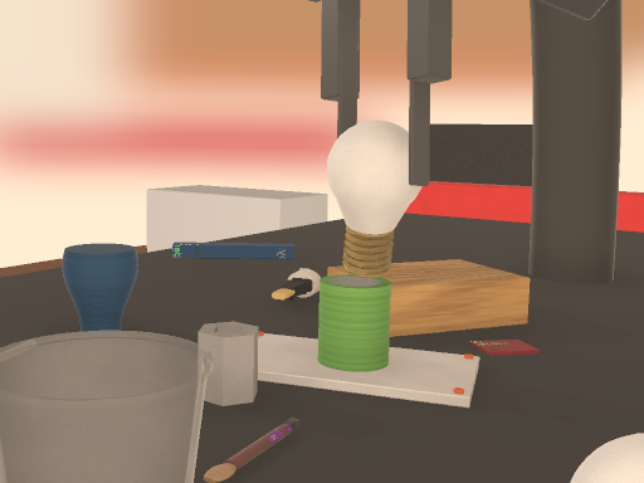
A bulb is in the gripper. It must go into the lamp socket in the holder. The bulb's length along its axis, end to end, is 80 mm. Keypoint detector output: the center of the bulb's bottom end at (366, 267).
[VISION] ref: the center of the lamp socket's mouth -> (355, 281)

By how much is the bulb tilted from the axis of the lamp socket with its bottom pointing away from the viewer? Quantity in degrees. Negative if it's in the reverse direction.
+18.5
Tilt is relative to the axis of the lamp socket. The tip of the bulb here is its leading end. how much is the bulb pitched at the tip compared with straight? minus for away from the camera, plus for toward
-18.5°
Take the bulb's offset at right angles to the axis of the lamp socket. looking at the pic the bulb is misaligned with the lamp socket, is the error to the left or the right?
to the right
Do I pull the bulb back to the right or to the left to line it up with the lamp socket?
left
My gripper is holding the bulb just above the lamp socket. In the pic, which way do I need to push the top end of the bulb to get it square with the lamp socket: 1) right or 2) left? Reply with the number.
2
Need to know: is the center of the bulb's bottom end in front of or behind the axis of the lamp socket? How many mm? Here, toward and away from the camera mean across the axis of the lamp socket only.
Can't tell exactly from this view: probably between 11.0 mm in front and 4.0 mm behind. I'd look again from closer, or from another side.
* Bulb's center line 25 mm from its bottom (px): (370, 224)
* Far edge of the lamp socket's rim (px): (355, 276)
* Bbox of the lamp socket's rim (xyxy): [330, 276, 380, 286]
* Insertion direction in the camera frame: [-0.01, 0.99, 0.12]
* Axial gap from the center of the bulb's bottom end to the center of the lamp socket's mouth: 7.7 mm
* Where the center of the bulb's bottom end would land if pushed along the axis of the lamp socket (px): (365, 281)
